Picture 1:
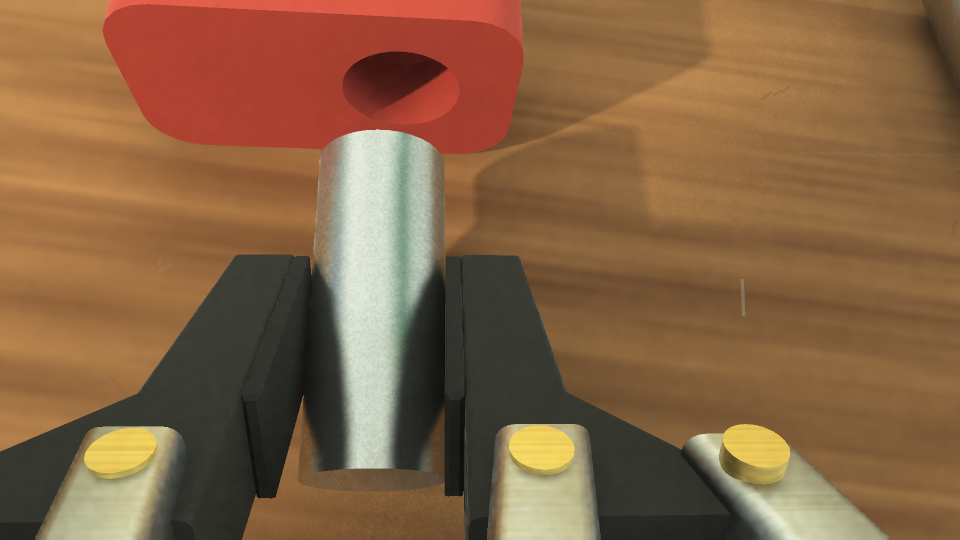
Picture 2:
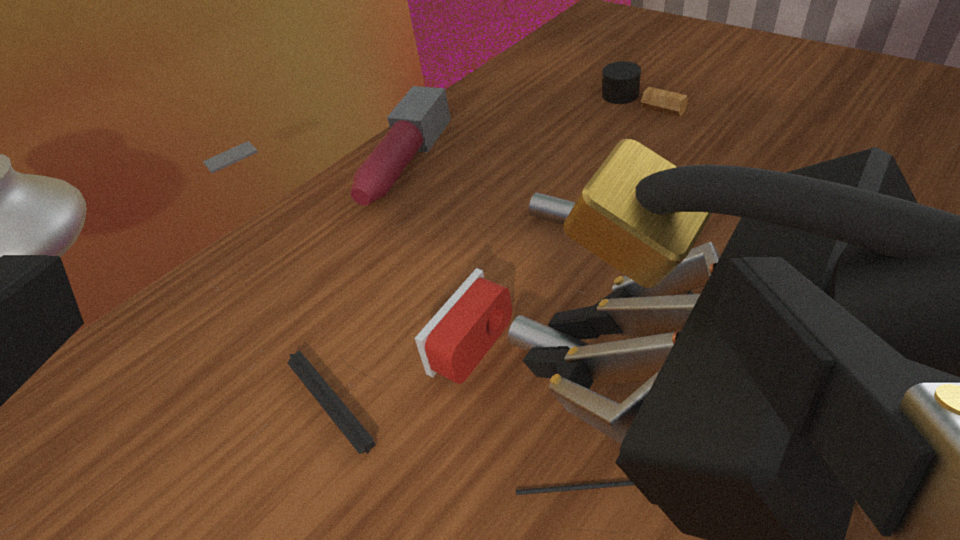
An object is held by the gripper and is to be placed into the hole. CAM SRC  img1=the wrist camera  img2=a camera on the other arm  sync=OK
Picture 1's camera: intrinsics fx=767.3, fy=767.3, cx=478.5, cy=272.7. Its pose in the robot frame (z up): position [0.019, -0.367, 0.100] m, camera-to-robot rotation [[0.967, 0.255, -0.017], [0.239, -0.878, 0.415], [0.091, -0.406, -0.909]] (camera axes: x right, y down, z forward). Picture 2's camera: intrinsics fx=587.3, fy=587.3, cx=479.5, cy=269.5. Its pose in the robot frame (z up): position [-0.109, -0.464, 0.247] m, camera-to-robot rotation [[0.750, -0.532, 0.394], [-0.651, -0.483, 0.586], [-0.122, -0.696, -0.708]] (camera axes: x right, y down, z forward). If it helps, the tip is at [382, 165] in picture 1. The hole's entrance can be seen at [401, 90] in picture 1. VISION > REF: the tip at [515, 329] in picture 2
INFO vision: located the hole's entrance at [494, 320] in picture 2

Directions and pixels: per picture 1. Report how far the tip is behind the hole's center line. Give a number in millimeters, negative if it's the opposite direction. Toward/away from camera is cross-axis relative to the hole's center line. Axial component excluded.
-3.8

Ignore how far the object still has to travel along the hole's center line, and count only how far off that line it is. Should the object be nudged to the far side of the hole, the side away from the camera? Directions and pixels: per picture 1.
Yes
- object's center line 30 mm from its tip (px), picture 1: [375, 406]
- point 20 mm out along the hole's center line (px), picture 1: [397, 222]
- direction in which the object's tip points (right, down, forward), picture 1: [-0.02, -0.91, 0.40]
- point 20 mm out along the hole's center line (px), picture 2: [528, 335]
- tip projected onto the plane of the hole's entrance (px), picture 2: [491, 318]
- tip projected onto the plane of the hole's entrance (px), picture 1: [386, 71]
